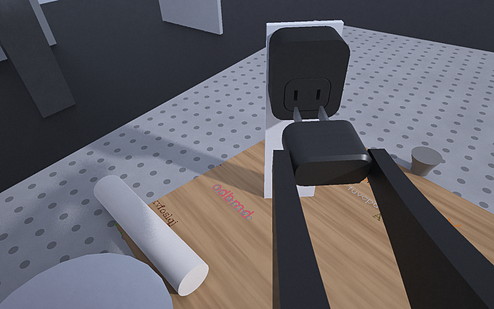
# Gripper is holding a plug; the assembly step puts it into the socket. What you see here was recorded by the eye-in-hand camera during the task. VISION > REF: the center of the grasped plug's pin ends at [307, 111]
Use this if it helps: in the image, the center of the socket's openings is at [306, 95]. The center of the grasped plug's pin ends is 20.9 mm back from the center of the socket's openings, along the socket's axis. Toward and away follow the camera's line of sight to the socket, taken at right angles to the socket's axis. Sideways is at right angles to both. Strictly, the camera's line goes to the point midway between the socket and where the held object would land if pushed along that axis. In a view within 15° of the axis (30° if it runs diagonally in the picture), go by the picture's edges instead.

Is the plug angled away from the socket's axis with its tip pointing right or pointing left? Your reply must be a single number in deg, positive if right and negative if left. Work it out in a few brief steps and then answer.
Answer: Tip at [307, 111]
30 mm back along its center line: [322, 149]
If it were straight, that would be at [320, 149]
The difference has a component of 1.6 px right
At about 2.41 px/mm, that's 1.6 / 2.41 = 0.7 mm
Its back end leans asin(0.7 / 30) = 1° that way, so its tip points left
Answer: -1
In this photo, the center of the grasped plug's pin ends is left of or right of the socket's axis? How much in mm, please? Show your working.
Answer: Tip at [307, 111], socket at [306, 95]
Gap along the axis ≈ 20.9 mm
Pushed straight in, it lands at [300, 91]
Its miss has a component of 4.8 px left
Scale that way ≈ 1.85 px/mm
Offset = 4.8 / 1.85 = 2.6 mm
Answer: Left, 2.6 mm
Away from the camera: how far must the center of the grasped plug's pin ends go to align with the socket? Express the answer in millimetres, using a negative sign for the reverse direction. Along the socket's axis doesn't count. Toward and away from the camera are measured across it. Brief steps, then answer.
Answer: Tip at [307, 111], socket at [306, 95]
Gap along the axis ≈ 20.9 mm
Pushed straight in, it lands at [300, 91]
Its miss has a component of 6.2 px closer to the camera
Scale that way ≈ 1.54 px/mm
Offset = 6.2 / 1.54 = 4.0 mm
Answer: 4.0
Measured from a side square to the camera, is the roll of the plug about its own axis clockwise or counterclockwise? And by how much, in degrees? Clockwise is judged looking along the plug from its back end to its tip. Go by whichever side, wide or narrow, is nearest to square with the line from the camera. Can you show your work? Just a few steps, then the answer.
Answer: Across its tip, its midline runs from [293, 111] to [321, 110]
Square to the camera, that would run from [294, 116] to [321, 105]
So it's rolled about 25° clockwise
Answer: Clockwise, 25°
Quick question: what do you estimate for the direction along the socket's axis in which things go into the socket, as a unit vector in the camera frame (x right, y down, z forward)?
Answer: [-0.03, -0.65, 0.76]
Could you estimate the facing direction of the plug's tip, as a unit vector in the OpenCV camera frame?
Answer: [-0.06, -0.65, 0.76]
